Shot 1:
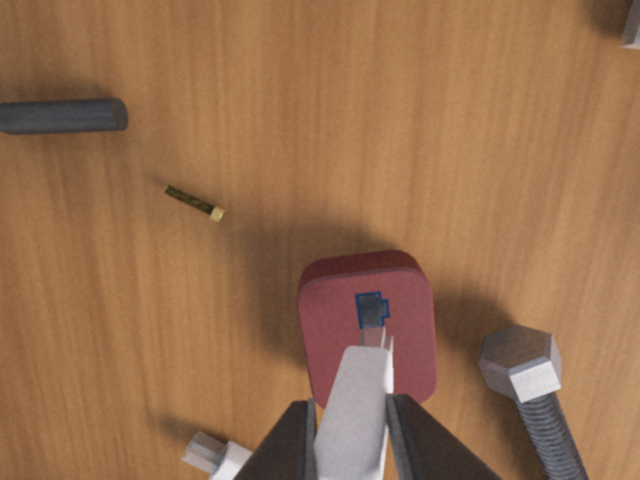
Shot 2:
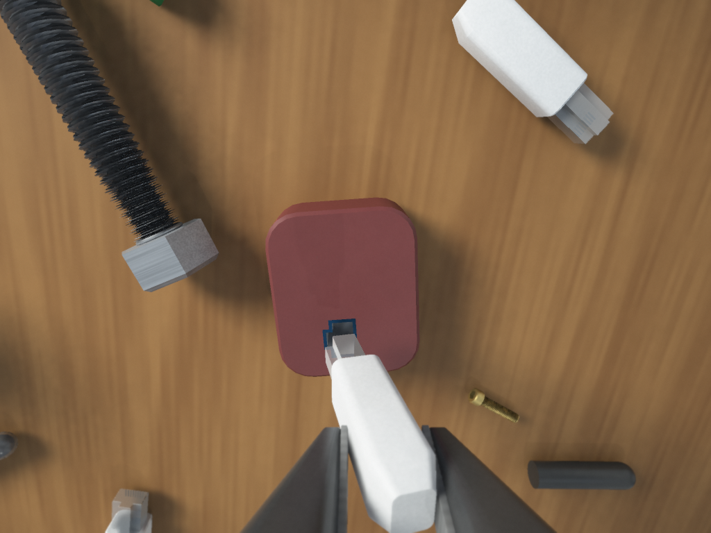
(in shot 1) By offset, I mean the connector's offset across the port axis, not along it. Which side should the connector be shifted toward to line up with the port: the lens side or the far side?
the lens side
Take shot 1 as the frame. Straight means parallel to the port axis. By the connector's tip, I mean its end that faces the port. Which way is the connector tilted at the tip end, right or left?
Right
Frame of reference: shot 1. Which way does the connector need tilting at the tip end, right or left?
Left
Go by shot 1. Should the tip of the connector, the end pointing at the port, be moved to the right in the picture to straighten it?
No
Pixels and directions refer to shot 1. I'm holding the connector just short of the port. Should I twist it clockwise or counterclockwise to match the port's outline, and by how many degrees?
Counterclockwise, 4 degrees.
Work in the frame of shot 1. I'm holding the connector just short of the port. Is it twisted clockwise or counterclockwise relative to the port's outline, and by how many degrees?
Clockwise, 4 degrees.
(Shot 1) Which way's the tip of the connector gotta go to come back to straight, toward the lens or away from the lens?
Toward
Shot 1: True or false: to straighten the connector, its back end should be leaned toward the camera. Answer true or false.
false
